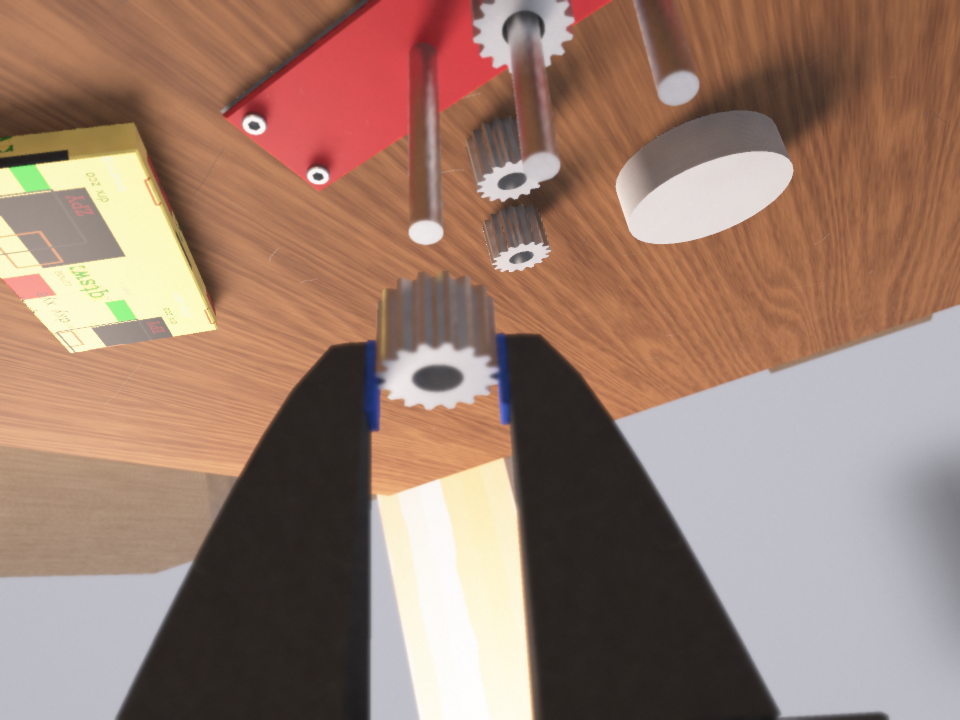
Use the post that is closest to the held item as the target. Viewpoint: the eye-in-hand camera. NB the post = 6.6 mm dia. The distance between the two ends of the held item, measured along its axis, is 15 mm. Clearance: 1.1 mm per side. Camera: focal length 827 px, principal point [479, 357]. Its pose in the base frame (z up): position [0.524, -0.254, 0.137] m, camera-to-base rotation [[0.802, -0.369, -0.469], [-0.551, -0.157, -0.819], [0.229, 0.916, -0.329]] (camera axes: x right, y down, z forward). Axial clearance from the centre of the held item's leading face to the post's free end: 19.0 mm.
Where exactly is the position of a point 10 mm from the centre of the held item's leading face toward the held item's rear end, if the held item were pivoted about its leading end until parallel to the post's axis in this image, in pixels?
[436, 354]
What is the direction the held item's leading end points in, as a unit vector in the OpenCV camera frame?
[-0.05, -0.83, 0.55]
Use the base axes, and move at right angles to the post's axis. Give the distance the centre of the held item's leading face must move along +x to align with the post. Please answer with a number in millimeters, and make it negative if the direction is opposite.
-1.7
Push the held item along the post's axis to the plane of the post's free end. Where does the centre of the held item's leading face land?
[433, 229]
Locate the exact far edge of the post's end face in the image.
[426, 244]
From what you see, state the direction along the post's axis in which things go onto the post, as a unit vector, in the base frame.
[0.00, -0.31, -0.95]
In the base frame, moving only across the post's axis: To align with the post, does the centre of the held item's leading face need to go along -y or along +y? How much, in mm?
+y, 0.2 mm
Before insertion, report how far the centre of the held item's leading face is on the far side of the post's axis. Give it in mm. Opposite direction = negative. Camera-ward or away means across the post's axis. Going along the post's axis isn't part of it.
-0.9
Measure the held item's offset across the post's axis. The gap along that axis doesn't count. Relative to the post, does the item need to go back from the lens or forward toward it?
Back from the lens, 0.9 mm.
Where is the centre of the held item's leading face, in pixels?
[435, 307]
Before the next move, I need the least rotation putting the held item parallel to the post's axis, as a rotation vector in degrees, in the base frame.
[-1, 0, 0]
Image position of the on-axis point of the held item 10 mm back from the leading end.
[437, 354]
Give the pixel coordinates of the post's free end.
[426, 232]
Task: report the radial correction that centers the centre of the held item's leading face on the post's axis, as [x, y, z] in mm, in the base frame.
[-1.7, 0.2, -0.1]
